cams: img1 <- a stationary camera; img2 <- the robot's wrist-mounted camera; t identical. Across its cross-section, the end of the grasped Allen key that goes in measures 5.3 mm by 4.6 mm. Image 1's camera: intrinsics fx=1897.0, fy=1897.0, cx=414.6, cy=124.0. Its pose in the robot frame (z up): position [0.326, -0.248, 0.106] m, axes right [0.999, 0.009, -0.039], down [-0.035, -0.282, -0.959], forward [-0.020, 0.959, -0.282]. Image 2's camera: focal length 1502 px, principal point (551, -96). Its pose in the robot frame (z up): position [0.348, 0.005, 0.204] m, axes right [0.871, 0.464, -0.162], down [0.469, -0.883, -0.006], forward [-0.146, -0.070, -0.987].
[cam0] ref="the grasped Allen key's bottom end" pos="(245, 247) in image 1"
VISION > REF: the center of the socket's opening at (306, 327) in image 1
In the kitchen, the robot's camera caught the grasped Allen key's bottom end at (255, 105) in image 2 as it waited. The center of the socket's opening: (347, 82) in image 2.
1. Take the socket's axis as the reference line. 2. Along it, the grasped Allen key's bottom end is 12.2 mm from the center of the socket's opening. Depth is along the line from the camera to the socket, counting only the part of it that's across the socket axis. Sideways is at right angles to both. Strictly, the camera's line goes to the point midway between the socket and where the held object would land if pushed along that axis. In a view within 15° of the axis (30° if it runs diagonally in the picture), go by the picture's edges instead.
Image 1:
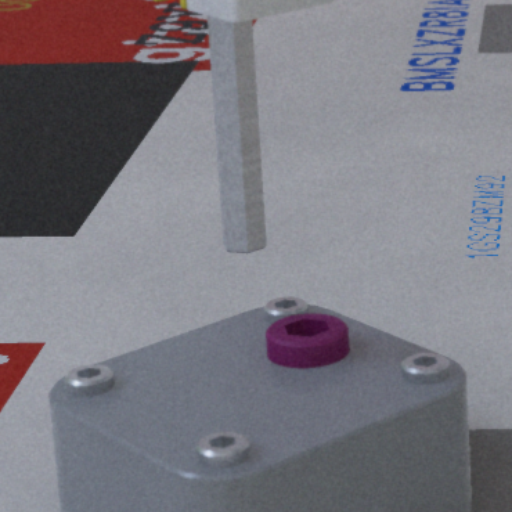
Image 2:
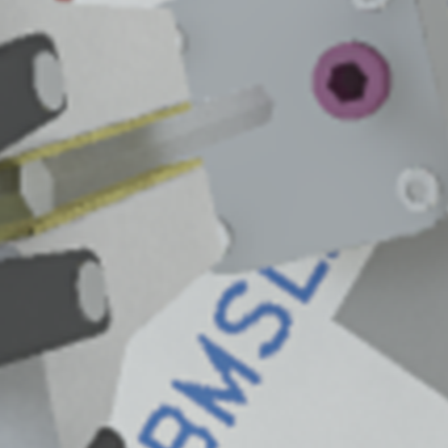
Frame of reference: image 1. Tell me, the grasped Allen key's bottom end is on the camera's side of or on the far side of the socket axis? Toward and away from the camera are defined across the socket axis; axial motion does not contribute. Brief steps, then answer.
Image 1: tip at (245, 247), socket at (306, 327)
Image 2: tip at (255, 105), socket at (347, 82)
Let g be the gap along the axis, d the offset away from image 1's camera, and s the offset to the right in image 1
s ≈ -6.5 mm
In image 1 it looks 9.6 mm out along the axis: 0.93 g + 0.38 d + 0.01 s = 9.6
In image 2 it looks 11.2 mm out along the axis: 0.31 g - 0.64 d - 0.7 s = 11.2
Solving: g = 12.2 mm, d = -4.5 mm
=> camera's side

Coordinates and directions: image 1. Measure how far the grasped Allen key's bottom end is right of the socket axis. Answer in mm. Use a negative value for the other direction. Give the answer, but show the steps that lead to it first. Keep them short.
Tip at (245, 247), socket at (306, 327)
Gap along the axis ≈ 12.2 mm
Pushed straight in, it lands at (251, 346)
Its miss has a component of 56.1 px left
Scale that way ≈ 8.59 px/mm
Offset = 56.1 / 8.59 = 6.5 mm
=> -6.5

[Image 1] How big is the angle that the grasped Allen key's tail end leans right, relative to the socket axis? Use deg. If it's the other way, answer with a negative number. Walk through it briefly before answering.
Tip at (245, 247)
20 mm back along its center line: (233, 77)
If it were straight, that would be at (233, 77)
The difference has a component of 0.3 px right
At about 9.07 px/mm, that's 0.3 / 9.07 = 0.0 mm
Its tail end leans asin(0.0 / 20) = 0° that way
=> 0

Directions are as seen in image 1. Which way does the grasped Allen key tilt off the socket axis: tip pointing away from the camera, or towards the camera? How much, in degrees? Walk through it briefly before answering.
If it were straight, the grasped Allen key would be seen about 70° from end-on
It's seen about 70° from end-on
Its tail end leans 70 - 70 = 0°
=> 0°

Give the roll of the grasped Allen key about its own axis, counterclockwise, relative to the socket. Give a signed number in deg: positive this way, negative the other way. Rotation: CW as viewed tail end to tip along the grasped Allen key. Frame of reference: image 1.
1
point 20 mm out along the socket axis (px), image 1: (297, 166)
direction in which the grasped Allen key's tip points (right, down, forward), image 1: [0.04, 0.96, 0.28]
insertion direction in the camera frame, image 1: [0.04, 0.96, 0.28]
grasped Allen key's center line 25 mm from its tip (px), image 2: (168, 136)
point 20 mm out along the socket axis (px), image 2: (295, 101)
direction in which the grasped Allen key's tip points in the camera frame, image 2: [0.16, 0.01, 0.99]
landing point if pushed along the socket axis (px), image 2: (289, 93)
